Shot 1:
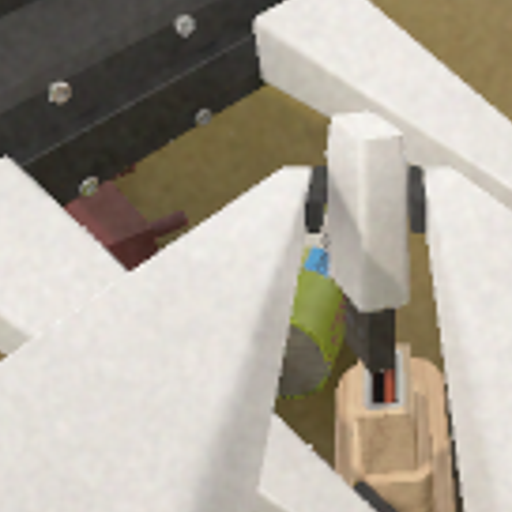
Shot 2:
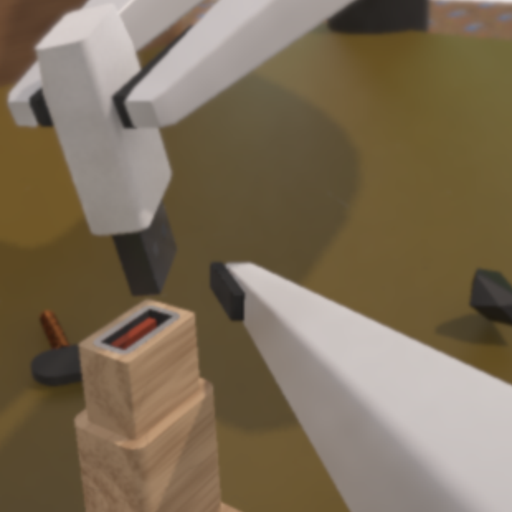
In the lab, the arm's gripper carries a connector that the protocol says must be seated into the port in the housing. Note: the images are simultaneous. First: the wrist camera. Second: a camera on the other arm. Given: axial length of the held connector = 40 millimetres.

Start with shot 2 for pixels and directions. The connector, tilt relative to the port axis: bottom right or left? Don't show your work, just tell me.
right
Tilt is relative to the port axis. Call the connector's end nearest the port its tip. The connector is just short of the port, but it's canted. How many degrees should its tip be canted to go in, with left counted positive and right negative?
+11.1°
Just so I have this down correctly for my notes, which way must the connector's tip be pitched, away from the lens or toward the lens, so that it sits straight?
Toward
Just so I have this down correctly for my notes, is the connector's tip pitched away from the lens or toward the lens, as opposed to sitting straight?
Away
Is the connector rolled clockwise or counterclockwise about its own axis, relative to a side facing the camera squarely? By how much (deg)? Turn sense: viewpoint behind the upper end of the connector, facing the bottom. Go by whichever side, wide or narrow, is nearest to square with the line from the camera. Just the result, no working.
clockwise, 23.2°
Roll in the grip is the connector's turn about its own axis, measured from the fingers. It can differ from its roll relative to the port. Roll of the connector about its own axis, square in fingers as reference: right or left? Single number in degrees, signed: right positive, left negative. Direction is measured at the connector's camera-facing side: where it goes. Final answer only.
21.5
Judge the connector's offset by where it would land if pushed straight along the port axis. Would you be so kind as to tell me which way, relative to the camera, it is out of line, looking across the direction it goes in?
Away from the camera
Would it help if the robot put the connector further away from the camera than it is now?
No
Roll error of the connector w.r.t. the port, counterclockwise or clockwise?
counterclockwise
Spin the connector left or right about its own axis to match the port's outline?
left
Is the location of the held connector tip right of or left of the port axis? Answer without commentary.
right
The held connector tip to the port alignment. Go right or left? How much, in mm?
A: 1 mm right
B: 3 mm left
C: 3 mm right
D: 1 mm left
B
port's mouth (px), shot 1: [383, 378]
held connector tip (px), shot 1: [369, 355]
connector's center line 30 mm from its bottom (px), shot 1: [366, 184]
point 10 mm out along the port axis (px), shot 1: [378, 332]
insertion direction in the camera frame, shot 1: [0.10, 0.91, 0.40]
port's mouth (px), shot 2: [137, 329]
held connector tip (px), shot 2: [155, 273]
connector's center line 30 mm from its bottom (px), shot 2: [97, 92]
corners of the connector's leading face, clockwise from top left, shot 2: [150, 252], [178, 249], [160, 295], [131, 297]
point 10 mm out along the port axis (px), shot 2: [131, 269]
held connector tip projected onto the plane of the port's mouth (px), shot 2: [160, 322]
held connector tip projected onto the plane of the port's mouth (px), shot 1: [374, 393]
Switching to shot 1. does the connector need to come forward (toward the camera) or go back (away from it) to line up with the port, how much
back, 3 mm
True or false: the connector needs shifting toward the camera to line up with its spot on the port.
False
